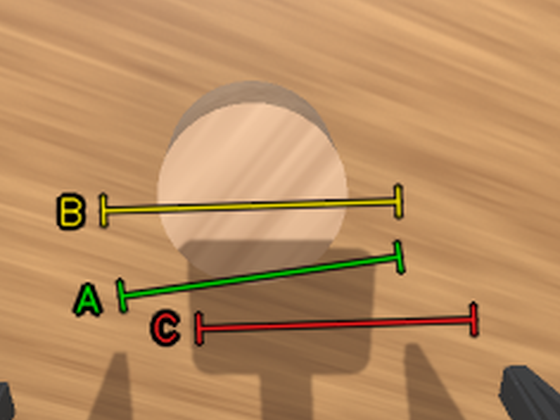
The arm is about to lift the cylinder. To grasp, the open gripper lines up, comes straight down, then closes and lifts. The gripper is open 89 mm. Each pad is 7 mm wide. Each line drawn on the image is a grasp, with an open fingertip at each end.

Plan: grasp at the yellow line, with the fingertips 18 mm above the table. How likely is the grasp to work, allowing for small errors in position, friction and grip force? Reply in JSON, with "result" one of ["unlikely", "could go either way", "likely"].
{"result": "likely"}
